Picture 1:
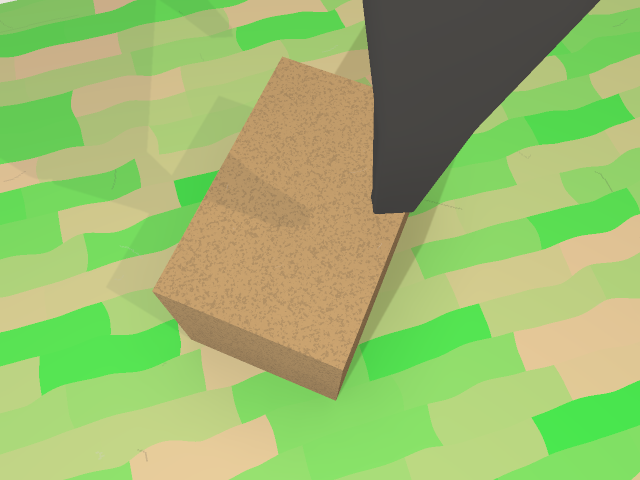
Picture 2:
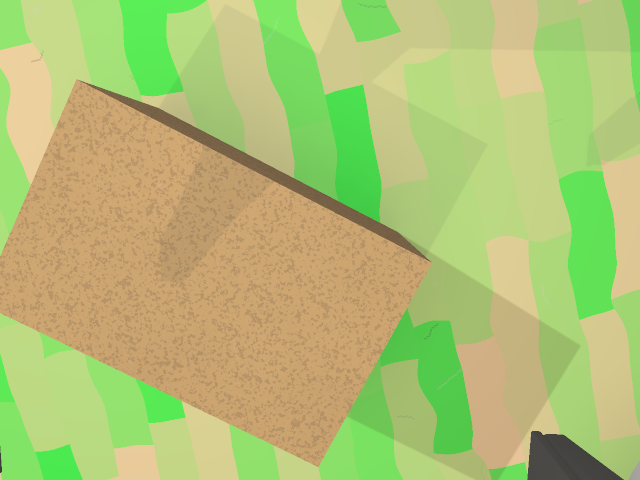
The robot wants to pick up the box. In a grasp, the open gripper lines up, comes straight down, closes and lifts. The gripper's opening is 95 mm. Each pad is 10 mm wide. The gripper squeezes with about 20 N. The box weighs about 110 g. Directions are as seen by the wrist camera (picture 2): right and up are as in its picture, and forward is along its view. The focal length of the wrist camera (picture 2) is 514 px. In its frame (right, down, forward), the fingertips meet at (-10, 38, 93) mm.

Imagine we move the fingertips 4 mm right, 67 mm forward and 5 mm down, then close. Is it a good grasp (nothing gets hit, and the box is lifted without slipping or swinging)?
No.

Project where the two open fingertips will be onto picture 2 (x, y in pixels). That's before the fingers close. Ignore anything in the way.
(147, 373) and (452, 380)

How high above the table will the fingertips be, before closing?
45 mm

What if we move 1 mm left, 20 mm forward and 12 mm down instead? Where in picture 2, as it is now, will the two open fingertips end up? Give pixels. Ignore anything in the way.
(53, 463) and (488, 473)

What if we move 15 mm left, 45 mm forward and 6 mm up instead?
(49, 354) and (403, 362)

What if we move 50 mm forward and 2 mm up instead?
(113, 366) and (454, 373)
